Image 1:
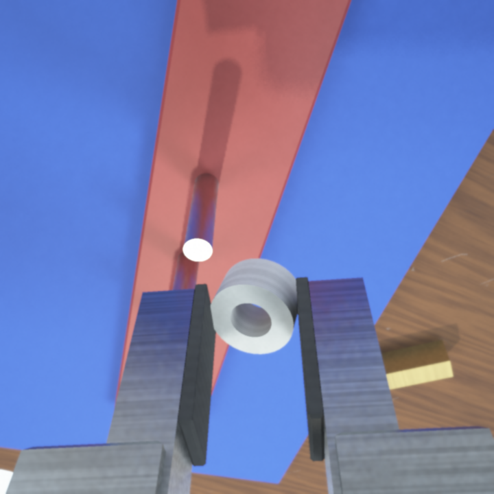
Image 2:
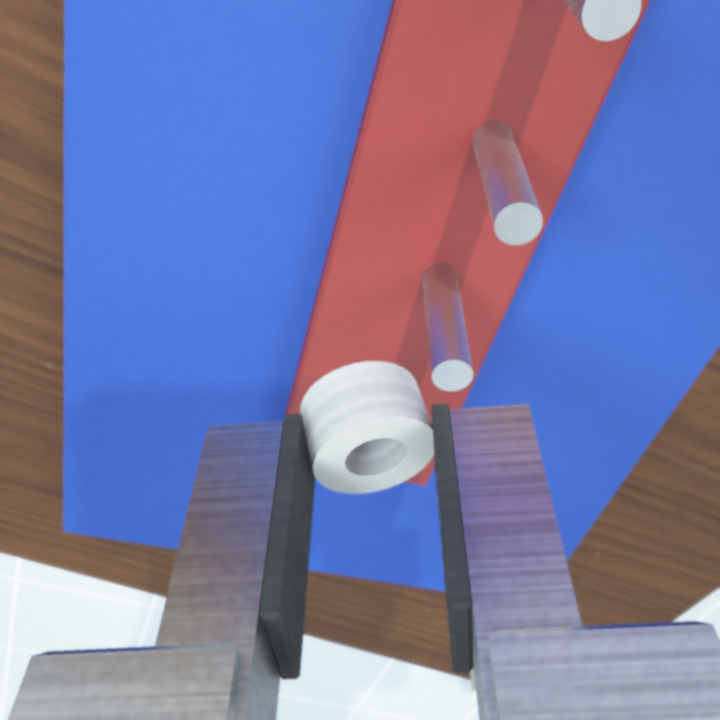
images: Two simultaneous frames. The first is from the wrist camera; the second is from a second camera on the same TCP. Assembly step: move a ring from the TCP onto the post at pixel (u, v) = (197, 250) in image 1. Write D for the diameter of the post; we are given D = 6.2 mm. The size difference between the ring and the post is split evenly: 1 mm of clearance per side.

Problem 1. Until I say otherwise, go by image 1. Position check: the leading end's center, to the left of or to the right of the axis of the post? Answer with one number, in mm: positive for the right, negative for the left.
14.2

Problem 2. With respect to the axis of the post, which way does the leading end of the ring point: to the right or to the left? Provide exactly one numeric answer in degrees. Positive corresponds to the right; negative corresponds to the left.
14.2

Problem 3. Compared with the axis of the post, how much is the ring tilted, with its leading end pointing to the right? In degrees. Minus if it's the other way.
14.2

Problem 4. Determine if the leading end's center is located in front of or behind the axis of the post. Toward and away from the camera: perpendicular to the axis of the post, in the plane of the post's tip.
Behind

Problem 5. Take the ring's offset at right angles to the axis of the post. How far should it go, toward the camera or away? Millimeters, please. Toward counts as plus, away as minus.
+2.4 mm

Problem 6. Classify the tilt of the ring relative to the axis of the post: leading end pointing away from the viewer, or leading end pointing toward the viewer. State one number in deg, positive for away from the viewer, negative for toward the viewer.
7.8

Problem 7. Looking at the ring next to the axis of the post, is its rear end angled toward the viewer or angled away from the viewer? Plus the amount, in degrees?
7.8° toward
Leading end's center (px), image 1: (262, 291)
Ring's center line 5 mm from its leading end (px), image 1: (256, 306)
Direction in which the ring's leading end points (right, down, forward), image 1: [0.24, -0.49, 0.84]
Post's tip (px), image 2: (452, 375)
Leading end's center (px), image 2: (359, 400)
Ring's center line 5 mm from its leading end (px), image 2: (367, 429)
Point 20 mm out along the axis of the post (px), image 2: (465, 475)
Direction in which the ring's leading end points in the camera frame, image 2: [-0.23, -0.72, 0.65]
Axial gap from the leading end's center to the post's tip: 9.4 mm
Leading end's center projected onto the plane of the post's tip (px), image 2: (359, 357)
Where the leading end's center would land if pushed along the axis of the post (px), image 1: (261, 262)
